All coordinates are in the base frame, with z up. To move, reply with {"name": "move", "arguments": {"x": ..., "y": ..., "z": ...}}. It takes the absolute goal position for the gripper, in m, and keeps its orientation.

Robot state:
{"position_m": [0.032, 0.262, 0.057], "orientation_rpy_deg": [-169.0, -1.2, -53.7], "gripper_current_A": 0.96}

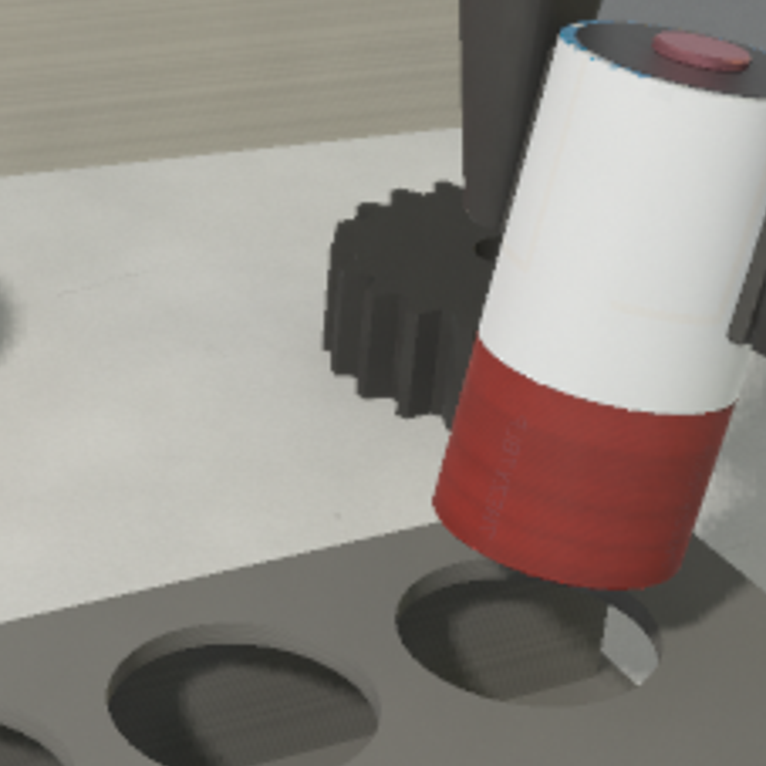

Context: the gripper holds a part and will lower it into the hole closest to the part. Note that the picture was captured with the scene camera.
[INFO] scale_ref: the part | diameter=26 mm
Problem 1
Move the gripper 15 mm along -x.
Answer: {"name": "move", "arguments": {"x": 0.017, "y": 0.262, "z": 0.057}}
